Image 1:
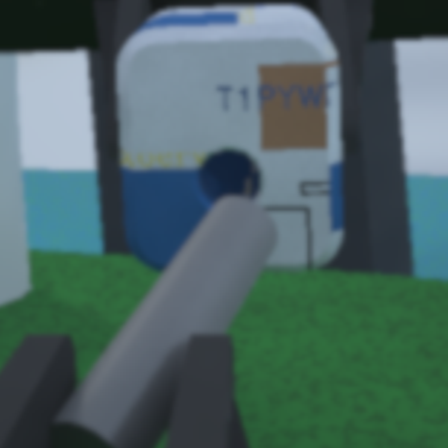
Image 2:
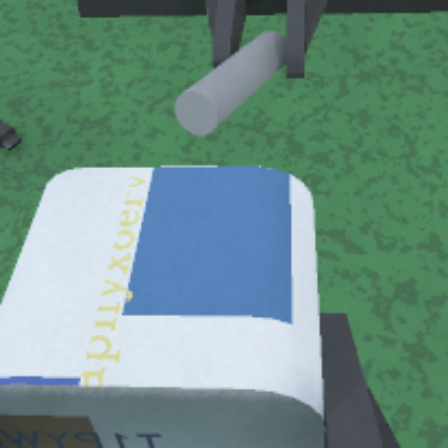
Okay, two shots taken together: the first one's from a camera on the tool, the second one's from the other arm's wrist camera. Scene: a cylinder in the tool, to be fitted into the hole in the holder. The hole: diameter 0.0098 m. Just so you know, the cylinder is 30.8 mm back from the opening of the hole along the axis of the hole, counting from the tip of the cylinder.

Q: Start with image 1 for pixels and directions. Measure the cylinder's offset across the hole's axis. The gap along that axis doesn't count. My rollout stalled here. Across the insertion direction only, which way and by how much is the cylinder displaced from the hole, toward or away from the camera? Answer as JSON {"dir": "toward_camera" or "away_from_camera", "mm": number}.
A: {"dir": "toward_camera", "mm": 4.0}
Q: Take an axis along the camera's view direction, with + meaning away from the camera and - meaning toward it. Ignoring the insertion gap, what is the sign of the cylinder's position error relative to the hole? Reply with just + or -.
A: -
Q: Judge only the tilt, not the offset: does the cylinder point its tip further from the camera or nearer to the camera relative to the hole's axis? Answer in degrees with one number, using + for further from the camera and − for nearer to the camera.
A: -17
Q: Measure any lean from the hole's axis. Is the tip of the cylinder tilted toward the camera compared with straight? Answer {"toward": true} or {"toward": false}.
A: {"toward": true}
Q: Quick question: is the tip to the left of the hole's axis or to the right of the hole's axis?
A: Right
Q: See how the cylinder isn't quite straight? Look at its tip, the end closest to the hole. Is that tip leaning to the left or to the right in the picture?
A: Right
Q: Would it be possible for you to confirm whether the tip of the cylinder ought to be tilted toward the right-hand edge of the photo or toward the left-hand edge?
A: It ought to be tilted toward the left-hand edge.
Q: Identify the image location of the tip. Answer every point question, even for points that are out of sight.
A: (243, 228)
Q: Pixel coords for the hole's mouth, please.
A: (229, 181)
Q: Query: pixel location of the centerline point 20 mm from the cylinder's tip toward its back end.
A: (167, 341)
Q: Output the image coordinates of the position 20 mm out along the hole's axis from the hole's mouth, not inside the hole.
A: (225, 227)
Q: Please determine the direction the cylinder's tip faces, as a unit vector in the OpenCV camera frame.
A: [0.43, -0.36, 0.83]
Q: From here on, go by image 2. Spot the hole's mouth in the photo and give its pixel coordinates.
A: (194, 273)
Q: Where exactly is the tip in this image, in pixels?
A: (195, 113)
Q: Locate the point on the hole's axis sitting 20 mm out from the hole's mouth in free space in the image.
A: (206, 172)
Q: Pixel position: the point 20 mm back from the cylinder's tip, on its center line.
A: (243, 73)
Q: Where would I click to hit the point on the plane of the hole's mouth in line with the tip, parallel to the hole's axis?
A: (173, 257)
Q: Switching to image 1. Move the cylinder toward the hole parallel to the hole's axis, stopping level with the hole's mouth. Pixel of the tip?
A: (245, 157)
